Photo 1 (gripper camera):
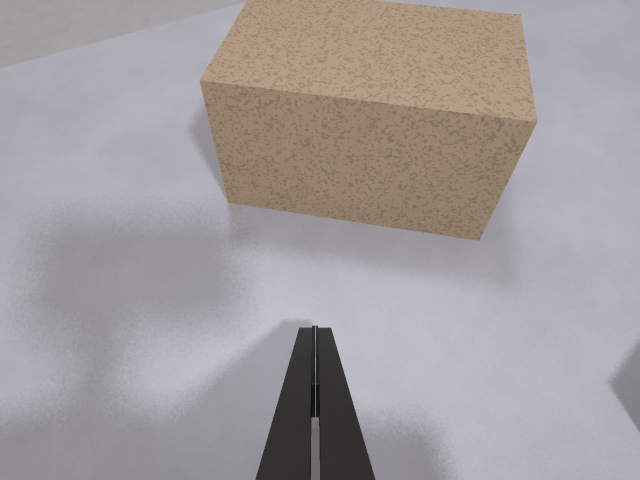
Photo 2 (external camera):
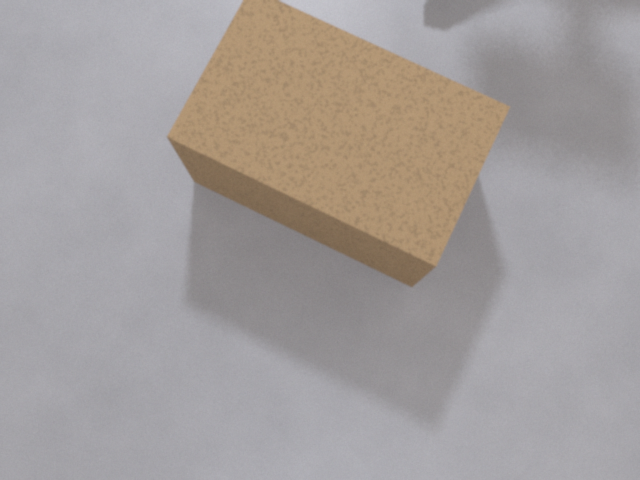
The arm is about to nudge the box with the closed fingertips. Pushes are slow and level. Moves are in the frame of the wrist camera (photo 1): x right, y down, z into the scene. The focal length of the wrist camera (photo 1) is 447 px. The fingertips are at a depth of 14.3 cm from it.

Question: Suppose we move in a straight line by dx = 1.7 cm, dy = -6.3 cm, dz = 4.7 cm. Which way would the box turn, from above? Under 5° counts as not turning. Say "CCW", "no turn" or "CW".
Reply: no turn
